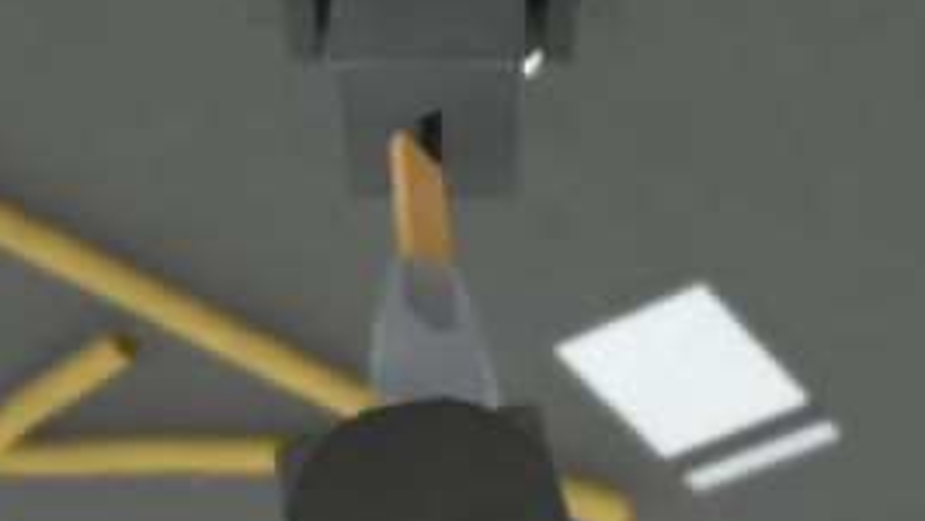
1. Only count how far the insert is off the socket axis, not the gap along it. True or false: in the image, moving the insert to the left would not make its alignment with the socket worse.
False
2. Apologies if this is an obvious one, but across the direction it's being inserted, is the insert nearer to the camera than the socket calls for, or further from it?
further
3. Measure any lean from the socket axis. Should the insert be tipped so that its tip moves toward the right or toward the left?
Its tip should move toward the right.
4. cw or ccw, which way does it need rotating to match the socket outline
cw
